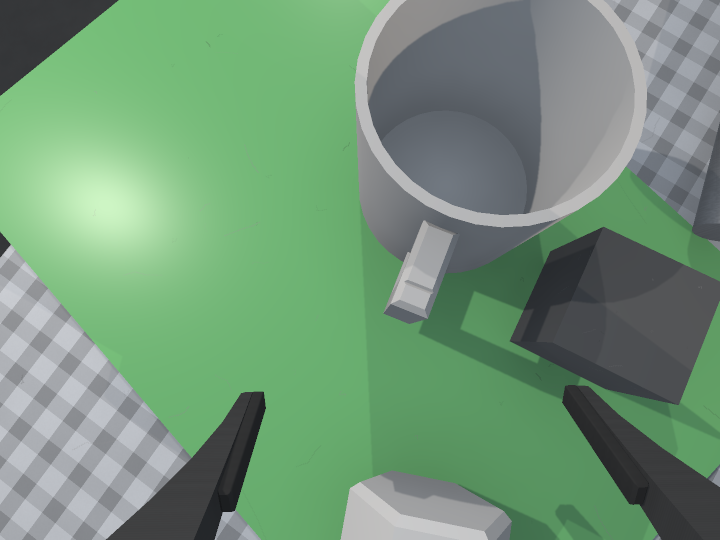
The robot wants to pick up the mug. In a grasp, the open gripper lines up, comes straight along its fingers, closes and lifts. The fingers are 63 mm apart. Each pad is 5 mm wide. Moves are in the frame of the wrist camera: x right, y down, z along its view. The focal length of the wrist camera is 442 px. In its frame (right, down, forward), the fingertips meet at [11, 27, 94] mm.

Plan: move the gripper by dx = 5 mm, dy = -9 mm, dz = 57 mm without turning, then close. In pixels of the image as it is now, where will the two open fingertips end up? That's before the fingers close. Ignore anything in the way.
[315, 324] and [500, 320]

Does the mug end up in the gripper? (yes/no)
no

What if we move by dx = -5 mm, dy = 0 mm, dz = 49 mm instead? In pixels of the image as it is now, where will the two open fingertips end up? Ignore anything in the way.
[283, 354] and [477, 350]

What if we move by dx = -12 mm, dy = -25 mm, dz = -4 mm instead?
[200, 280] and [509, 273]
